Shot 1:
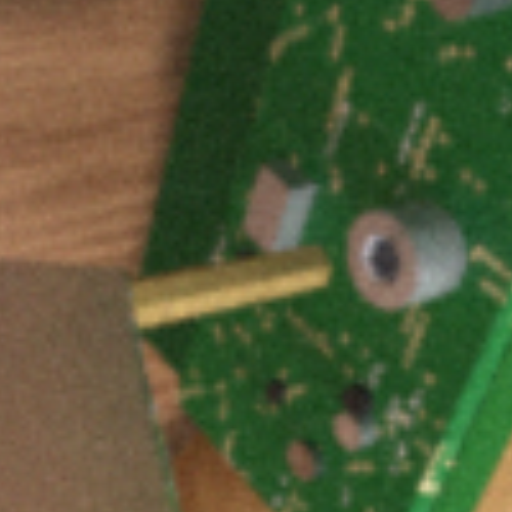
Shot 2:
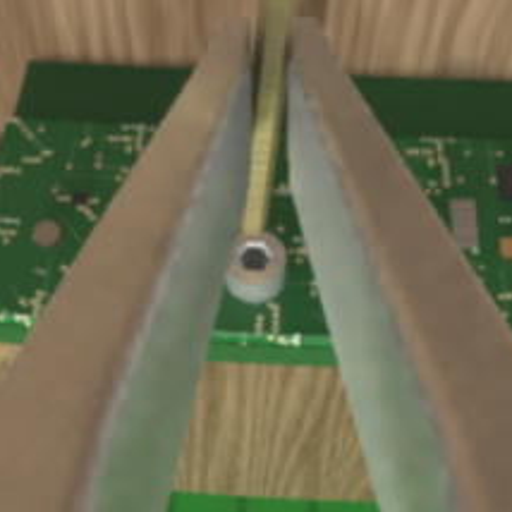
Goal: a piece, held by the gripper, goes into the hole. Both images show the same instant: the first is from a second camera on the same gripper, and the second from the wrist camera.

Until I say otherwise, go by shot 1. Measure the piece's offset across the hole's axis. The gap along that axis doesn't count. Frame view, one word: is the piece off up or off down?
up

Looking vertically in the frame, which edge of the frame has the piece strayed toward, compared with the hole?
The top edge

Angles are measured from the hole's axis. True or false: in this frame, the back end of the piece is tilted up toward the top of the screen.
True

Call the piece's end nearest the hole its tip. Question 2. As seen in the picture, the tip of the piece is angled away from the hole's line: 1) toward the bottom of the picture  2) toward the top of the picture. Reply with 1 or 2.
1

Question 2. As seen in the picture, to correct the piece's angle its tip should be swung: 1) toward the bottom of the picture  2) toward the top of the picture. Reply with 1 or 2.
2

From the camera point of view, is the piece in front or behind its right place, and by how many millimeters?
Behind, 2.4 mm

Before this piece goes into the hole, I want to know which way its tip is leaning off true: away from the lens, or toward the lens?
Away from the lens

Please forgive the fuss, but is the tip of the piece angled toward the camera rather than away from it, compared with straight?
No

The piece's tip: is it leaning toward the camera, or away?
away
